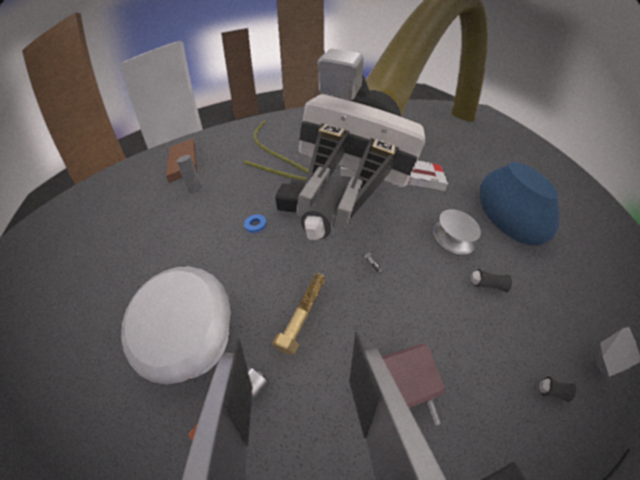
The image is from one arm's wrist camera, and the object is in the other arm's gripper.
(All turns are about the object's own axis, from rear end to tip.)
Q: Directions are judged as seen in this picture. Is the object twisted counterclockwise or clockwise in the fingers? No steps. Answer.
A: Counterclockwise

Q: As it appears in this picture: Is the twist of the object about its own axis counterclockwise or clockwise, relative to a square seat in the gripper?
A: Counterclockwise

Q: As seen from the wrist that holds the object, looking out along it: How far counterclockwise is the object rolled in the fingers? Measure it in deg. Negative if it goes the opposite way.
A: -19
